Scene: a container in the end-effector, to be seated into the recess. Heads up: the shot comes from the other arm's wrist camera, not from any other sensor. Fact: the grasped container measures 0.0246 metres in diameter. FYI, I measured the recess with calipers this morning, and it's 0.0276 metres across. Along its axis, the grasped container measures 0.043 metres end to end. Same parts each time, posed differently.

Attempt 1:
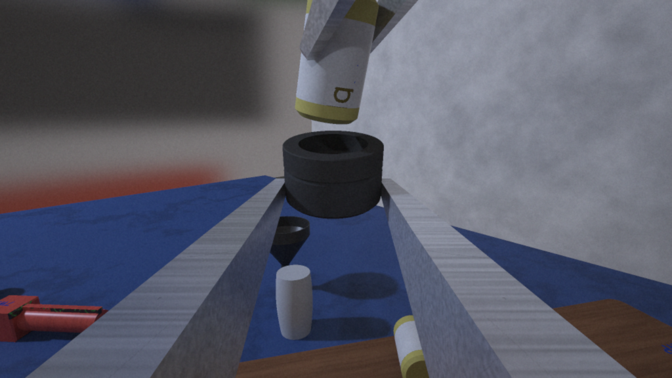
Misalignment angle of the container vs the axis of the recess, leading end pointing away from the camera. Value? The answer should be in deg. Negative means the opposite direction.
-2
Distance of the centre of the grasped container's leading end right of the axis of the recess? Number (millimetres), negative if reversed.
-2.9
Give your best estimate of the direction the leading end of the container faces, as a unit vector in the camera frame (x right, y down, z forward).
[-0.16, 0.91, 0.38]

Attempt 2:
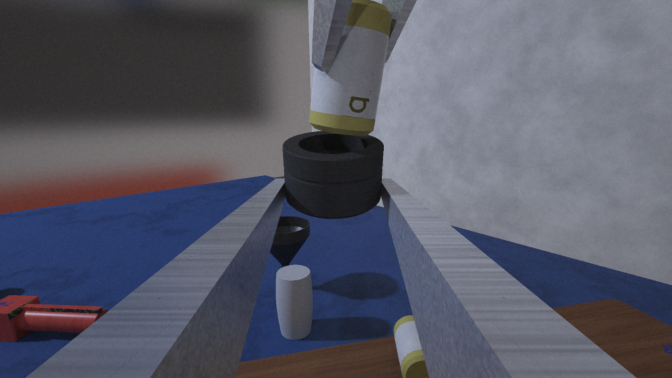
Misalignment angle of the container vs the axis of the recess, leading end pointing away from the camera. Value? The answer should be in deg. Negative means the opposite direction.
-8
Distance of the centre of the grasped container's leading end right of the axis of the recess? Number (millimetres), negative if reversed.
2.9
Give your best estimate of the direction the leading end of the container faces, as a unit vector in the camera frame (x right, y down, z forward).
[-0.13, 0.95, 0.28]

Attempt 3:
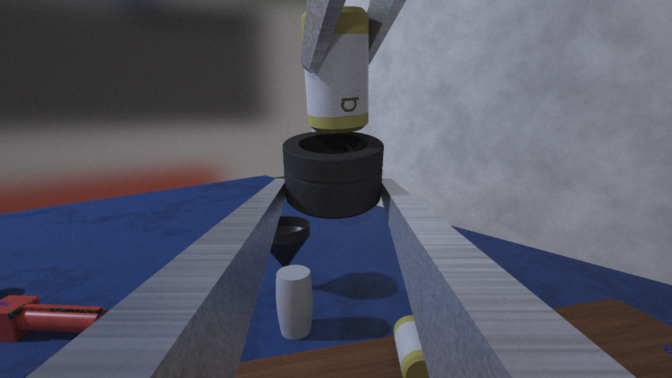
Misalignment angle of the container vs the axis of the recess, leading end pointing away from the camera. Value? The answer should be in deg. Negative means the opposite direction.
-2
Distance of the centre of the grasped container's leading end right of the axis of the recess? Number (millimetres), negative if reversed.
2.1
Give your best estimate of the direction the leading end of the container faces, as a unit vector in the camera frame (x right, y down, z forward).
[0.04, 0.92, 0.38]

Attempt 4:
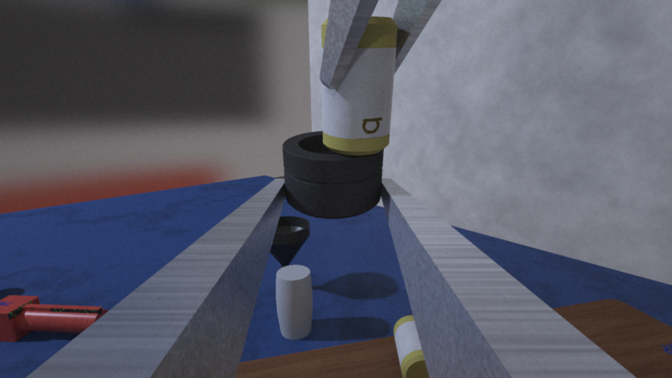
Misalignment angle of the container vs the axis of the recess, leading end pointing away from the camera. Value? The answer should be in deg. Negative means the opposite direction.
0
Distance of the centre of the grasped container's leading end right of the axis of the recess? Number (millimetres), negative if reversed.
8.7
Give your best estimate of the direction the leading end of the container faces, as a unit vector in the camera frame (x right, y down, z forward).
[0.00, 0.91, 0.42]

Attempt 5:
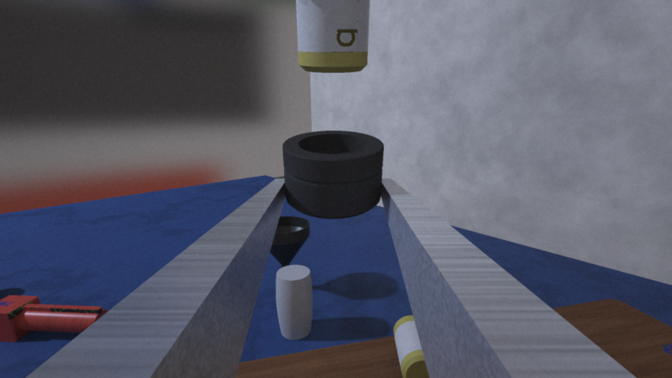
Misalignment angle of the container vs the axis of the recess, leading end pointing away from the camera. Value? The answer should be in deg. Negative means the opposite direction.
0
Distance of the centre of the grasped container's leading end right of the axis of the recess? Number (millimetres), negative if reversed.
0.0
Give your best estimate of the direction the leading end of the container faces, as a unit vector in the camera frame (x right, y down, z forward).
[0.00, 0.91, 0.42]
